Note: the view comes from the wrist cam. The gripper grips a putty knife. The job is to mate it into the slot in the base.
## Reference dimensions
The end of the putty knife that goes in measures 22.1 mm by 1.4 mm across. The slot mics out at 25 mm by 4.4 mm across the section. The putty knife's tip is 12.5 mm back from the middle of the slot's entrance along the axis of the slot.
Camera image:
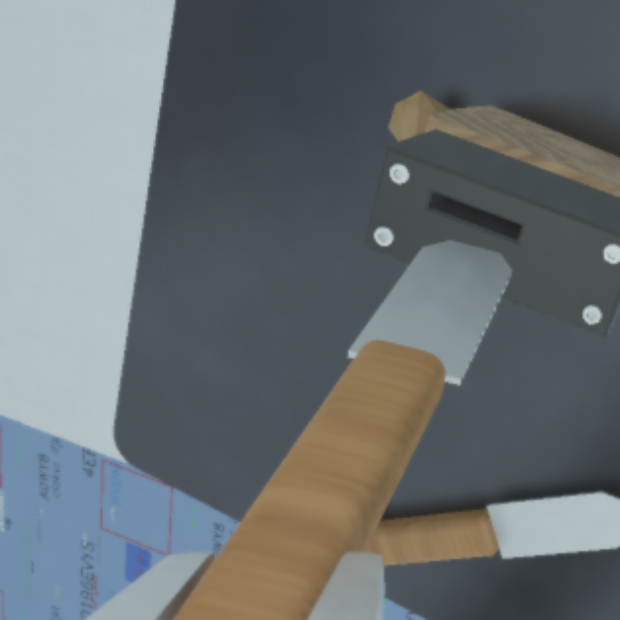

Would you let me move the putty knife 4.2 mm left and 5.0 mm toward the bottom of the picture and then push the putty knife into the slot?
No. That move goes the wrong way. Tilt the putty knife's back end 4° left and 10° toward the top of the picture, pivoting on its tip. Roll it 4° clockwise, as seen from its back end. Shift the putty knife 4.2 mm left and 5.0 mm toward the top of the picture. Then slide it straight in.
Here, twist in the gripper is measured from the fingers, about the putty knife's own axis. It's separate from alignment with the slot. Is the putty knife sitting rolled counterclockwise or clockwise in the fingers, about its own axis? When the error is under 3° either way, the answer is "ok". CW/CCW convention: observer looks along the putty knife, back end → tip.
clockwise
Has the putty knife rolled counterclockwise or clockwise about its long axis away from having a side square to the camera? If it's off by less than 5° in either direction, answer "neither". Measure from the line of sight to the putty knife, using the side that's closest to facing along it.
counterclockwise
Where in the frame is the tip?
(475, 247)
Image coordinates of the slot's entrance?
(474, 216)
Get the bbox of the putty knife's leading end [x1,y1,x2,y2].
[450, 240, 500, 255]
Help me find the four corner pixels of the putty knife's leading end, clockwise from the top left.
(450, 240), (500, 253), (499, 255), (450, 242)
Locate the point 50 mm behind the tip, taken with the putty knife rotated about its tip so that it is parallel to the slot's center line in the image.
(392, 311)
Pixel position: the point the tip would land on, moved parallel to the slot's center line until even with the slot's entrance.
(490, 235)
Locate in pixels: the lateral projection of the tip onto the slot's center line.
(457, 227)
